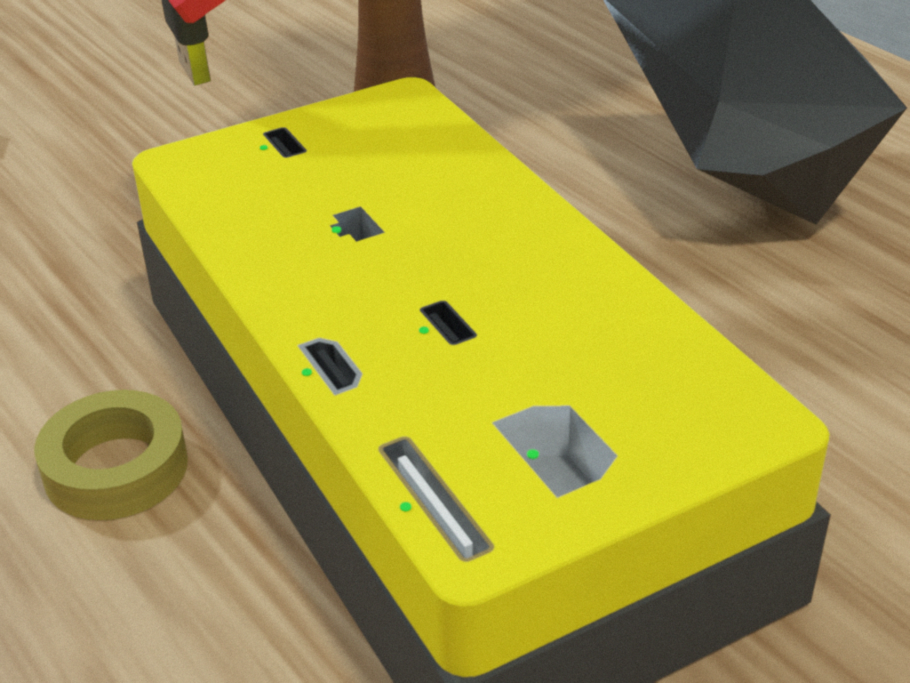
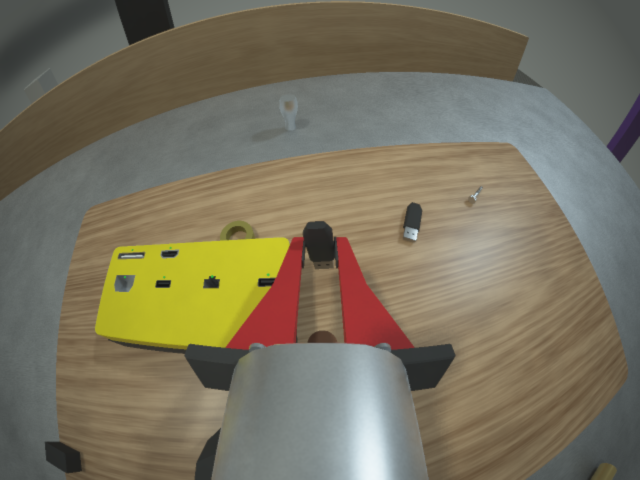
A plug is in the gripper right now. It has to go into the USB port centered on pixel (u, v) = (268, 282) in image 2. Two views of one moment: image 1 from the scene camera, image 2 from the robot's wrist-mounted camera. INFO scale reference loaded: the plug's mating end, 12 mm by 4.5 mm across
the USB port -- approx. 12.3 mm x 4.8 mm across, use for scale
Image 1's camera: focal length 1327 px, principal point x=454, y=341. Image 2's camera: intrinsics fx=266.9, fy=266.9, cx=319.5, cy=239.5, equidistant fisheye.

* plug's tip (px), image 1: x=195, y=71
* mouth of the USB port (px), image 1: x=284, y=142

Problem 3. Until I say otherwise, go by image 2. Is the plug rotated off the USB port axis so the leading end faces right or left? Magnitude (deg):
right, 5.1°
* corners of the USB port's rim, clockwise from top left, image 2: x=258, y=279, x=277, y=278, x=277, y=285, x=258, y=285
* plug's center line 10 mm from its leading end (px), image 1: x=188, y=36
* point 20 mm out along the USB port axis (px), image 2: x=261, y=268
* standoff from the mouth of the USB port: 0.38 cm
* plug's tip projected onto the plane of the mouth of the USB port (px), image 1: x=197, y=85

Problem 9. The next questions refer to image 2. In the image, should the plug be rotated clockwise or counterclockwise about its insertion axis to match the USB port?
counterclockwise
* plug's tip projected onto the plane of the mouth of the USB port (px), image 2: x=324, y=268
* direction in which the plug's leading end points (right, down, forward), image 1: [0.02, 0.70, 0.71]
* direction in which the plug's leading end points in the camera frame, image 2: [0.11, 0.56, 0.82]

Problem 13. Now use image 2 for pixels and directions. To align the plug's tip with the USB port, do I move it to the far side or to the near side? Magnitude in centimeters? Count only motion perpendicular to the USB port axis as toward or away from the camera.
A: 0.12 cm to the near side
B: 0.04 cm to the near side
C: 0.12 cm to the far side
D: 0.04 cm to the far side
A

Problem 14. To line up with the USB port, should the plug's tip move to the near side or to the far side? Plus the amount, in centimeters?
near side, 0.12 cm
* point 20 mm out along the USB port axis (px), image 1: x=275, y=63
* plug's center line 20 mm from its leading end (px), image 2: x=320, y=249
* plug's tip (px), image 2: x=324, y=266
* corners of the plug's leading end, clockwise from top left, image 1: x=178, y=62, x=196, y=57, x=211, y=82, x=194, y=86

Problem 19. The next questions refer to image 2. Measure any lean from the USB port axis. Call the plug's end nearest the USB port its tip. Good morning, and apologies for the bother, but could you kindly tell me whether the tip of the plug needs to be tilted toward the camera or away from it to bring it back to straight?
Away

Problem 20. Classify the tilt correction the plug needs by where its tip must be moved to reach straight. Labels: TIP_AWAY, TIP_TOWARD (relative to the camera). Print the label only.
TIP_AWAY

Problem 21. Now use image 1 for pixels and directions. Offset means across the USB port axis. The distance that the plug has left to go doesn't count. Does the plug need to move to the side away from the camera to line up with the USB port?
No
